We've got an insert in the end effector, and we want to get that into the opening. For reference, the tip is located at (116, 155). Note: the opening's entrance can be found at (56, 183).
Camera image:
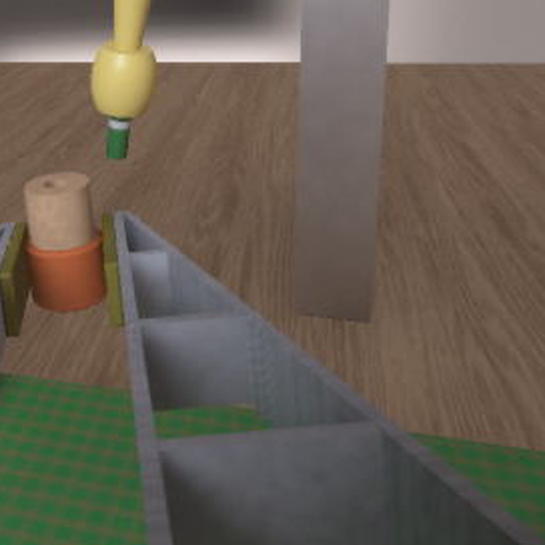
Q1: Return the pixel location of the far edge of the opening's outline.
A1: (56, 179)

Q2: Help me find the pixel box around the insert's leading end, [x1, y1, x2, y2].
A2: [105, 151, 126, 160]

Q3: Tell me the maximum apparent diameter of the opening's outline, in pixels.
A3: 25 px

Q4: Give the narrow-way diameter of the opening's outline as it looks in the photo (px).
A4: 8 px

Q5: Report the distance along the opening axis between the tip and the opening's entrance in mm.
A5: 1.9 mm

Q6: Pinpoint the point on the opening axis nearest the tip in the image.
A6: (55, 174)

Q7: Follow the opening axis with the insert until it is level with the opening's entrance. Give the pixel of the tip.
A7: (117, 164)

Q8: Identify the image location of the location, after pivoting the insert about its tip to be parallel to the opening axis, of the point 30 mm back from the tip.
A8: (100, 9)

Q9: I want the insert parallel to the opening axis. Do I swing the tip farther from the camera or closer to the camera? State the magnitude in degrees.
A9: closer, 8 degrees

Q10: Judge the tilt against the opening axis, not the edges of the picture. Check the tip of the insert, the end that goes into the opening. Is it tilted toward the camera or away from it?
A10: Away from it

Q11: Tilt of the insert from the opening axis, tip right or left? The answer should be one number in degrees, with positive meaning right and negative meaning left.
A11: -11

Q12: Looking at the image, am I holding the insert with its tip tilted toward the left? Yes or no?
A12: Yes

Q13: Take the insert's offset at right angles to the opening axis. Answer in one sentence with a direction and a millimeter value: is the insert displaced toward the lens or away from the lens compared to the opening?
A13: It is displaced 7.4 mm away from the lens.

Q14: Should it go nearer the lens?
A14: Yes
